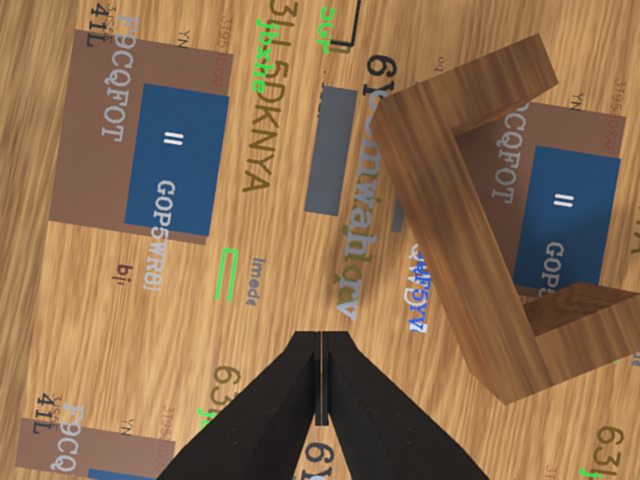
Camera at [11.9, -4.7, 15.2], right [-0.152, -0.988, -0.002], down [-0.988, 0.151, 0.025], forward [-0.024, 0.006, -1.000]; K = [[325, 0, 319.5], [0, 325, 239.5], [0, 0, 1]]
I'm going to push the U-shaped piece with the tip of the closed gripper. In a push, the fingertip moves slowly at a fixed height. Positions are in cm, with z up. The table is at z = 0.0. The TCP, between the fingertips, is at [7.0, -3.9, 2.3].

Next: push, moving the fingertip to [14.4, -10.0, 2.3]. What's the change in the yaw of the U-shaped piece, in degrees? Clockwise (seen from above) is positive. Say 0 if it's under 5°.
20

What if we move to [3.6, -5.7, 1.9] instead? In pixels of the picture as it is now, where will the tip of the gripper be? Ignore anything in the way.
[374, 426]

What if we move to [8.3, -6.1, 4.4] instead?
[379, 334]

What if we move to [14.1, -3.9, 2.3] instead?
[293, 180]

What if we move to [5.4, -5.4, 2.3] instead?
[364, 389]

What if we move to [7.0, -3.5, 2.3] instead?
[309, 359]
